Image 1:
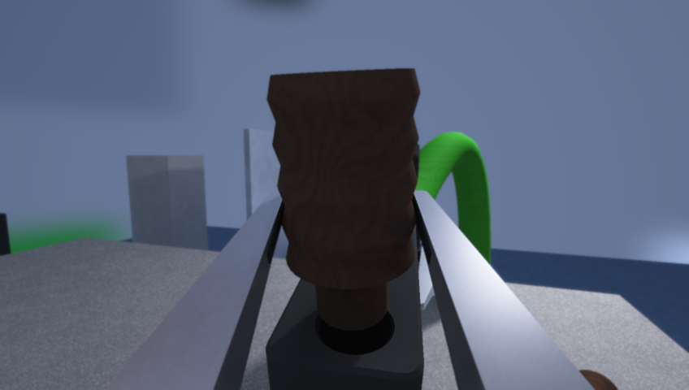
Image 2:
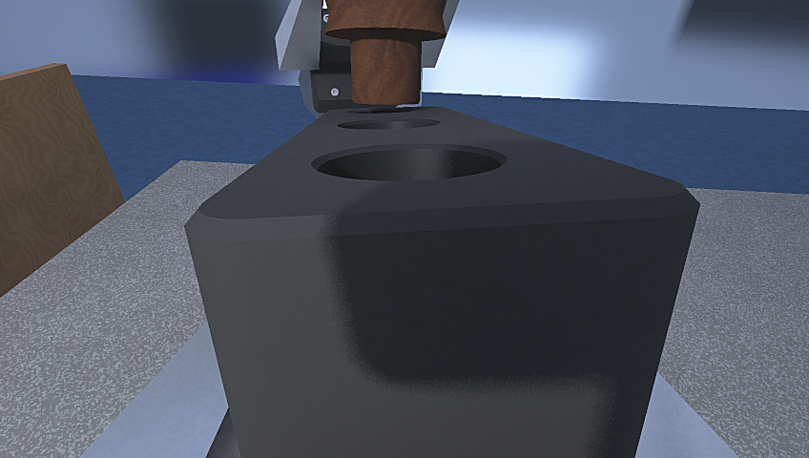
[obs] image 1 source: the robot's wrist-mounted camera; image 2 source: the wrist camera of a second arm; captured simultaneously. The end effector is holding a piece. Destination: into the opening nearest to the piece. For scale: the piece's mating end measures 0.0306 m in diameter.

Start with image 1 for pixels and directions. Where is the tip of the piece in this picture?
[352, 306]

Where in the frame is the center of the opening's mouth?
[354, 323]

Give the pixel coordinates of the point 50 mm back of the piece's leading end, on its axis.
[347, 197]

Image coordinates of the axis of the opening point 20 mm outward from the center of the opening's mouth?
[355, 282]

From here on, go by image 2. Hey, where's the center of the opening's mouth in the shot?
[382, 110]

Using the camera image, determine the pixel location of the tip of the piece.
[386, 103]

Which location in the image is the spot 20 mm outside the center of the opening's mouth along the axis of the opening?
[380, 64]

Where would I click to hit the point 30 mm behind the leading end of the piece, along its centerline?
[386, 28]

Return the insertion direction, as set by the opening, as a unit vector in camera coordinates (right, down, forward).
[0.03, 0.93, 0.36]

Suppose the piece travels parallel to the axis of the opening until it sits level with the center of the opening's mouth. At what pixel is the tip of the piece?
[386, 111]

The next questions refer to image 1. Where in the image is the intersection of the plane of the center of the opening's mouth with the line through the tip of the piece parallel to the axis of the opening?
[352, 312]

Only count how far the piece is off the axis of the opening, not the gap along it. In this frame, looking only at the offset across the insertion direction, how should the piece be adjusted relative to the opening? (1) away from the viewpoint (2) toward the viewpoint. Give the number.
2

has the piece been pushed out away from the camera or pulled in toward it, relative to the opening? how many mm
pushed out away from the camera, 6 mm

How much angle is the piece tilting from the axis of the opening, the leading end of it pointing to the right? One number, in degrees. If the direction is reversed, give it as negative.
2

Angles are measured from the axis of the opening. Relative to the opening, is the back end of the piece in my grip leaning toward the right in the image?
No

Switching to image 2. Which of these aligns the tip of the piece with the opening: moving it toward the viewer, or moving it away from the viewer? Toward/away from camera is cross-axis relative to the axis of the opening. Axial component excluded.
away

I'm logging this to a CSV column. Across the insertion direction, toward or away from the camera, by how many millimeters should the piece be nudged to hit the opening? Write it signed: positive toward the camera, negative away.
-6
